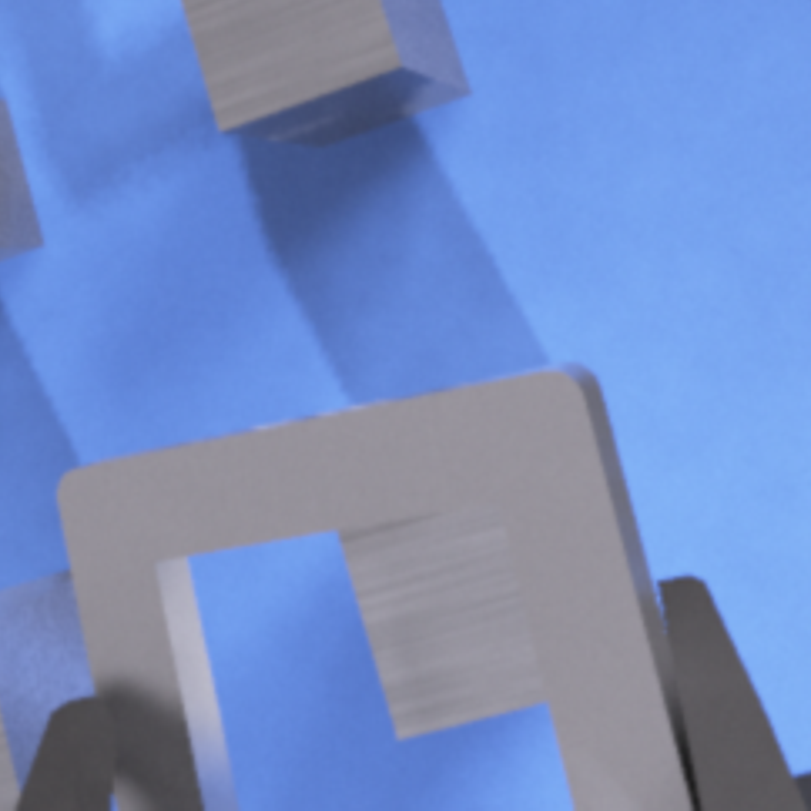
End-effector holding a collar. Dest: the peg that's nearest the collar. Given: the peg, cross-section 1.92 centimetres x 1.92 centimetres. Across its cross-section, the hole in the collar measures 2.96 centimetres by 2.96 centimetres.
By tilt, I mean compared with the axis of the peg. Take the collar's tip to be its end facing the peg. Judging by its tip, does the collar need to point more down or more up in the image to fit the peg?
down
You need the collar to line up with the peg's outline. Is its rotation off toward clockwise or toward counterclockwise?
It's off toward clockwise.
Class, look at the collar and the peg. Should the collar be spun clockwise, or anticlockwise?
anticlockwise
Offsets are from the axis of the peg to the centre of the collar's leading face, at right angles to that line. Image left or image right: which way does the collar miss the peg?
Image left
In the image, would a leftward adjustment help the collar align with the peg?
No
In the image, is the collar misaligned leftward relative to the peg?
Yes
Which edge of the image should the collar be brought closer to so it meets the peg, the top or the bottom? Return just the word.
top
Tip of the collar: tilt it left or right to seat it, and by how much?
Left by 10.3°
